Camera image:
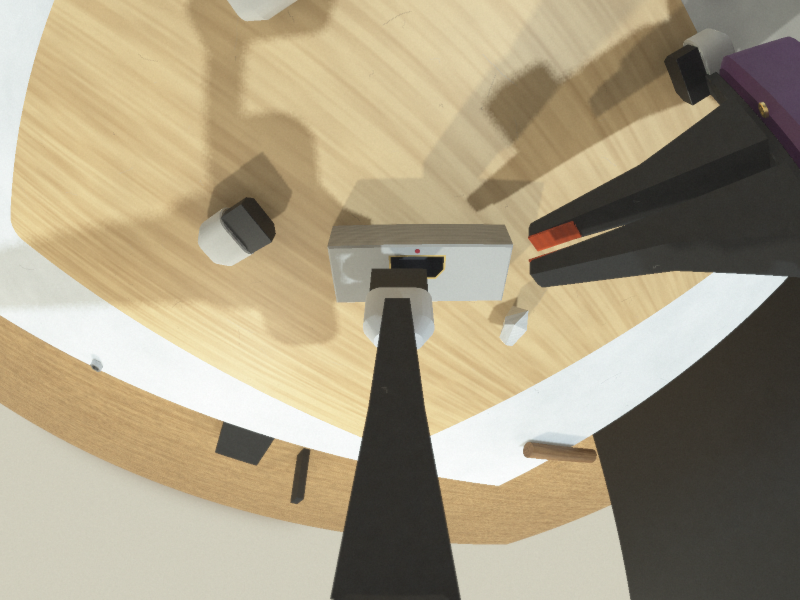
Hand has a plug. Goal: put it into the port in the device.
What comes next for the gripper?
Shift the plug 7.5 mm right and 0.5 mm to the far side. Then push it straight in.
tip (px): (398,278)
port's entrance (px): (417,267)
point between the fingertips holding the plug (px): (397,324)
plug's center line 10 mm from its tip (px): (398,295)
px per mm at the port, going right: 2.4
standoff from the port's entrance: 7.6 mm
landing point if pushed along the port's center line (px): (398,266)
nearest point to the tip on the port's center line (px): (417,279)
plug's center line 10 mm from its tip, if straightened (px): (398,295)
